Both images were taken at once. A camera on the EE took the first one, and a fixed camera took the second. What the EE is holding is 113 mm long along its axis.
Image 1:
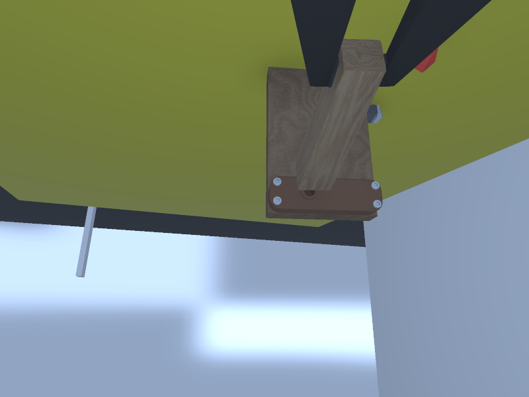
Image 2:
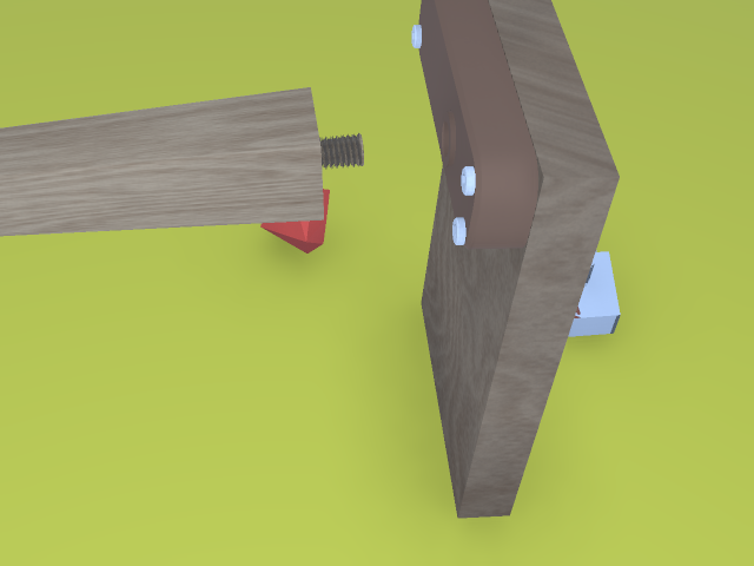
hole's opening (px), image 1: x=309, y=190
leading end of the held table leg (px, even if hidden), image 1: x=310, y=181
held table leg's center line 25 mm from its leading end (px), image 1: x=317, y=164
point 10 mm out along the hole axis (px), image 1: x=312, y=186
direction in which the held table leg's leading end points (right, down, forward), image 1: [-0.04, 0.37, 0.93]
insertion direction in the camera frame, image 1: [-0.09, 0.30, 0.95]
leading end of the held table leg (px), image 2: x=362, y=149
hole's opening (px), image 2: x=445, y=139
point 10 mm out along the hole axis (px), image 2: x=403, y=139
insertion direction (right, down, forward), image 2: [0.99, -0.02, 0.12]
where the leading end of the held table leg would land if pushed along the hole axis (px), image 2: x=447, y=149
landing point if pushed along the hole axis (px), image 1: x=304, y=190
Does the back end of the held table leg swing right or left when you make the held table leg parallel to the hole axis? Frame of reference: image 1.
right
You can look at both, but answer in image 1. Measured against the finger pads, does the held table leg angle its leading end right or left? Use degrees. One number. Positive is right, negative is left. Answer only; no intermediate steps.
-2.2
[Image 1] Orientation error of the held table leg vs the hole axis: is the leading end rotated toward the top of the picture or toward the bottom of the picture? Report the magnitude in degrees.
3.9° down
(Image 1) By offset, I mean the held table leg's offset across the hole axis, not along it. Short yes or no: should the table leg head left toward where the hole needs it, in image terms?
No
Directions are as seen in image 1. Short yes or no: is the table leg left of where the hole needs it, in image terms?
Yes
